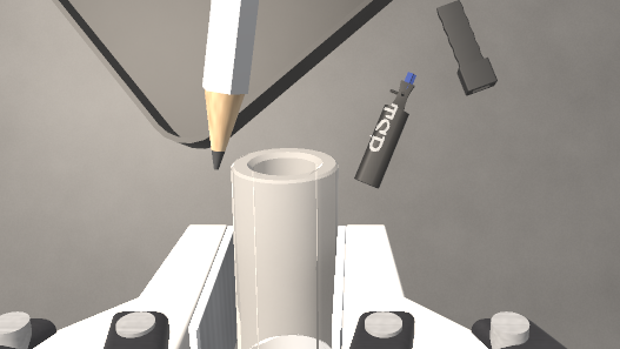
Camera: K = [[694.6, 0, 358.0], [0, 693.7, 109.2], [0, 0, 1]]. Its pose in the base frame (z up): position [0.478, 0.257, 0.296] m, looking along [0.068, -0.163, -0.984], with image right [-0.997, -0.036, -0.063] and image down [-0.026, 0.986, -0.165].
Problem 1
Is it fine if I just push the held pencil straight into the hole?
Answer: No. Tilt the held pencil's rear end 8° to the left and 3° nearer to the camera, pivoting on its leading end. Shift the held pencil 10.5 mm to the right and 2.2 mm further from the camera. Then slide it straight in.

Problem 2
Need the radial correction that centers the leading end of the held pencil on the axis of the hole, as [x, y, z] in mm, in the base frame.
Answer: [-9.7, -1.8, -4.2]

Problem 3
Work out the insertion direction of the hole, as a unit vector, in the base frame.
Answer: [0.00, 0.92, -0.40]

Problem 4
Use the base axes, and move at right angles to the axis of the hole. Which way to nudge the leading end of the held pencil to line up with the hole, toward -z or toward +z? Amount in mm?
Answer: -z, 4.2 mm

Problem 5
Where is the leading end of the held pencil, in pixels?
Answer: (216, 169)

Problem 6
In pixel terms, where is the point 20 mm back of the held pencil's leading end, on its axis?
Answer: (230, 38)

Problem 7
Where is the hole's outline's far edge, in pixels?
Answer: (283, 153)

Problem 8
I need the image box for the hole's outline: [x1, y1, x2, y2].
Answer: [252, 153, 317, 173]

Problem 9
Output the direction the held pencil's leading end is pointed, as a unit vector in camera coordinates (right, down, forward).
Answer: [-0.14, 0.98, 0.16]

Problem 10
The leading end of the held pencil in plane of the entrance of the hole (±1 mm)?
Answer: yes

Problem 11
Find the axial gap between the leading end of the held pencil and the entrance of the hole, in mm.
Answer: 0.2 mm

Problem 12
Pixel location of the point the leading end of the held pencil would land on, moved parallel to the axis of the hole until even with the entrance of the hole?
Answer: (216, 170)

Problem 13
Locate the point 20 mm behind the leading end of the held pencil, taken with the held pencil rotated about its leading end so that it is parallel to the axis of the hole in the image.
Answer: (210, 38)
